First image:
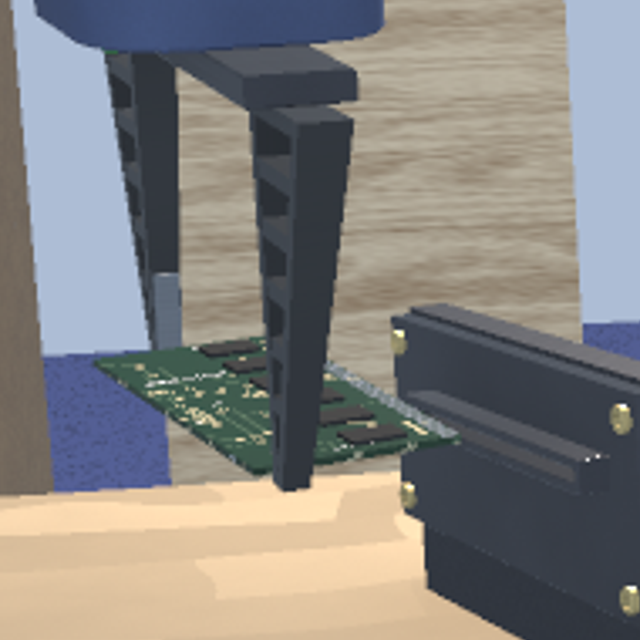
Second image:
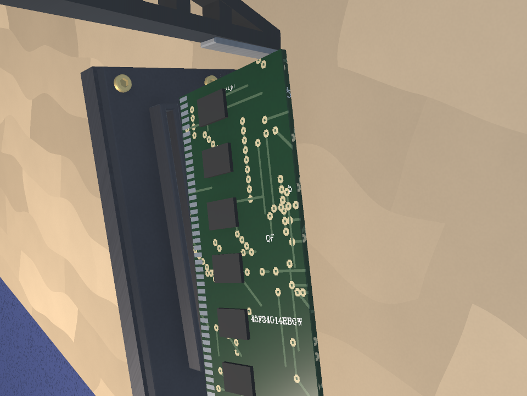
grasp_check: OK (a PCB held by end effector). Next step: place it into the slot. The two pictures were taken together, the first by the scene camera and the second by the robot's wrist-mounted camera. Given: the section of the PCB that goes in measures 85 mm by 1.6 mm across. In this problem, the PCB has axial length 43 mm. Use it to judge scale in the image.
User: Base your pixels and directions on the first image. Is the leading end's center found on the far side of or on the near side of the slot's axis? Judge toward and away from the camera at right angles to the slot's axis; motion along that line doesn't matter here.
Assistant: near side

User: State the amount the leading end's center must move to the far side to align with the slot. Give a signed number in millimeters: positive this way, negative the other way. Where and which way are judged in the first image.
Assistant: +3.8

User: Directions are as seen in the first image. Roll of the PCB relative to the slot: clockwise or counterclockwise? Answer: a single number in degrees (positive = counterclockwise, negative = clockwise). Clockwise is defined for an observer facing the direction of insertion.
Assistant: -6.6

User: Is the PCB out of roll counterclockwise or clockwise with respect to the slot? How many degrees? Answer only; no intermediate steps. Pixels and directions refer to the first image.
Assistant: clockwise, 6.6°

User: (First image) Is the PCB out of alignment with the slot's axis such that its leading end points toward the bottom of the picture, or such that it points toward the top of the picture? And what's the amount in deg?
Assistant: up, 0.9°

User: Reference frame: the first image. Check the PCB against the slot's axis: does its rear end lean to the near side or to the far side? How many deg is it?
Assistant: near side, 3.7°

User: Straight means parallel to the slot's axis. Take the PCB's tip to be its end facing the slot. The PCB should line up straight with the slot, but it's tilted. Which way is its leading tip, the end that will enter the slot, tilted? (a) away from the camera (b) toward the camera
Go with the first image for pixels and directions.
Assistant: a
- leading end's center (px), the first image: [367, 384]
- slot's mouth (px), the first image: [484, 441]
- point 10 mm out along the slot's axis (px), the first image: [440, 448]
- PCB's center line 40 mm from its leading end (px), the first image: [182, 412]
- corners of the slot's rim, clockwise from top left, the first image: [408, 405], [570, 469], [570, 482], [409, 417]
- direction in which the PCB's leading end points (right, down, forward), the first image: [0.84, -0.13, 0.53]
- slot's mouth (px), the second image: [189, 237]
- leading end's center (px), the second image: [195, 246]
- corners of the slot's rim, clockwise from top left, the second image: [167, 113], [174, 112], [211, 358], [205, 360]
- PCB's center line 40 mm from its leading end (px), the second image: [294, 236]
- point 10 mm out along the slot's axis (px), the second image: [207, 237]
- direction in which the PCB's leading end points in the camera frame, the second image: [-0.66, 0.12, 0.74]
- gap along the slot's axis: 25.5 mm
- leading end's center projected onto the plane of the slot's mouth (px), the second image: [149, 245]
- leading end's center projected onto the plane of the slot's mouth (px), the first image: [481, 369]
